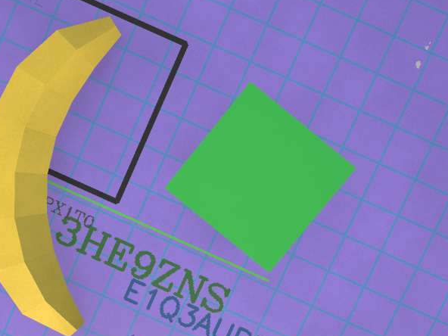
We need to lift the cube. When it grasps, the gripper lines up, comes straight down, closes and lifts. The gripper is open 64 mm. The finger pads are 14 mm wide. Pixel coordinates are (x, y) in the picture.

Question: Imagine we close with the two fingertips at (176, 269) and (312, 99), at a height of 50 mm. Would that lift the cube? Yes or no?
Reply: No
